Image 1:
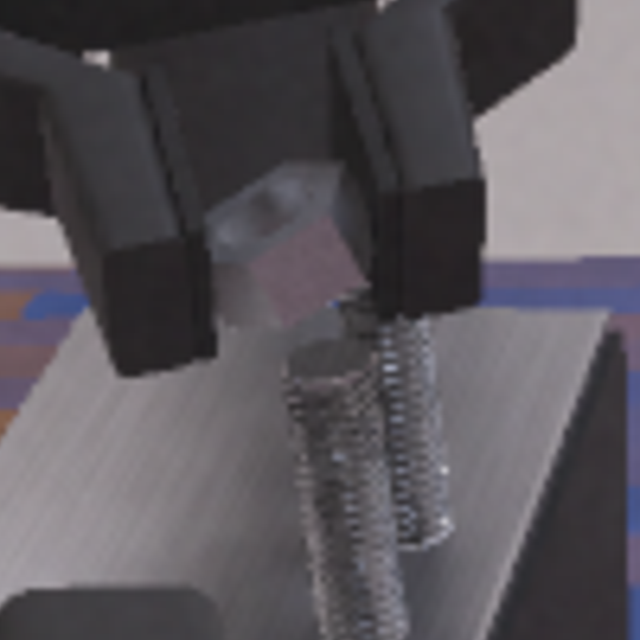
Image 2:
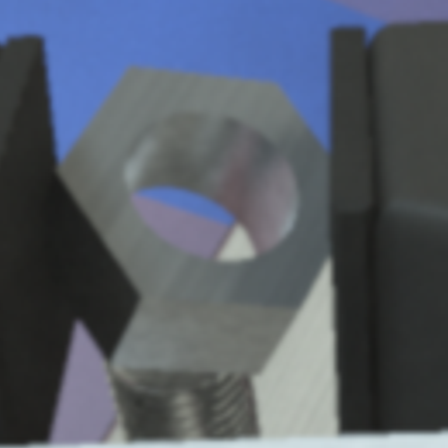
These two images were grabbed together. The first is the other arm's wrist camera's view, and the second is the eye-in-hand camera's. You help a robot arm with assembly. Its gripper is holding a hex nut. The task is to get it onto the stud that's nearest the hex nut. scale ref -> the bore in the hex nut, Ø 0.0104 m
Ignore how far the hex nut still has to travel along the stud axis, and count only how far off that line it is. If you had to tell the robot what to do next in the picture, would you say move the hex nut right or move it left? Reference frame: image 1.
I'd say move it right.

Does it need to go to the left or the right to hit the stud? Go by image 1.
right

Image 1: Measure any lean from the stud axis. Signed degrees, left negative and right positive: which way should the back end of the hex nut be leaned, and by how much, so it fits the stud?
+20°
